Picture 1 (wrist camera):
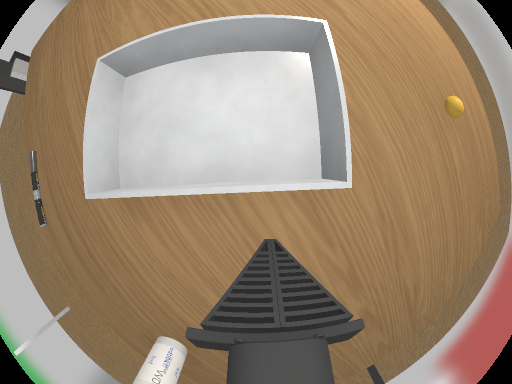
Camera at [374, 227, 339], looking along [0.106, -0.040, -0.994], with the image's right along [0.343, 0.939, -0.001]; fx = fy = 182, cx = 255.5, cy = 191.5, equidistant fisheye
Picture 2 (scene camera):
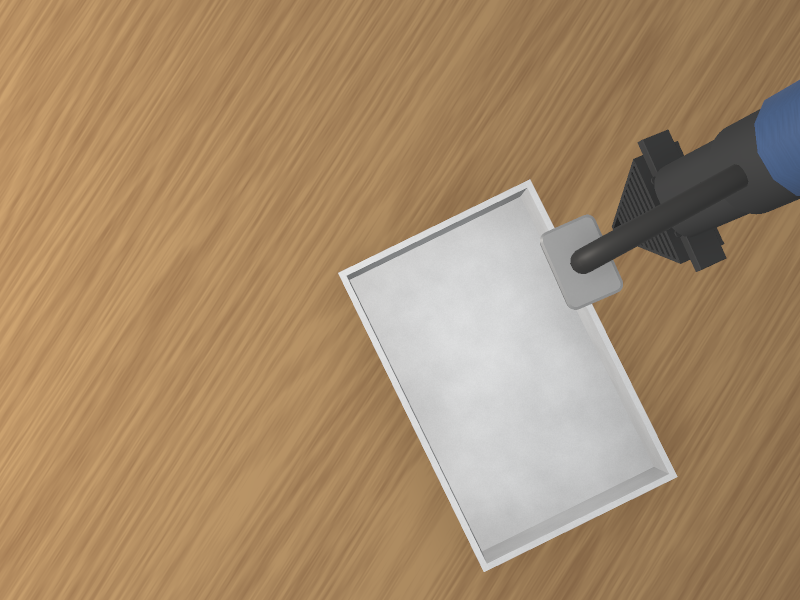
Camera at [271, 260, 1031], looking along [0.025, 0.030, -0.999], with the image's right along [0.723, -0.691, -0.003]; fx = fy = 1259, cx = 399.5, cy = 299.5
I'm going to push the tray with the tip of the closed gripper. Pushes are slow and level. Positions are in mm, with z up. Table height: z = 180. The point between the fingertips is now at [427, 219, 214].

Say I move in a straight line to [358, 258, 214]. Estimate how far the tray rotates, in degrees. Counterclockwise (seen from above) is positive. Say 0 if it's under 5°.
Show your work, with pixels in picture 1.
The push goes from [270, 244] to [290, 135].
In picture 1, it goes mostly up.
The center of mass is at [200, 107]. Projected to the push's height, it's at [194, 100].
The push's line passes right of the center of mass.
Pushing up, right of the center of mass, turns it counterclockwise.
Answer: 15
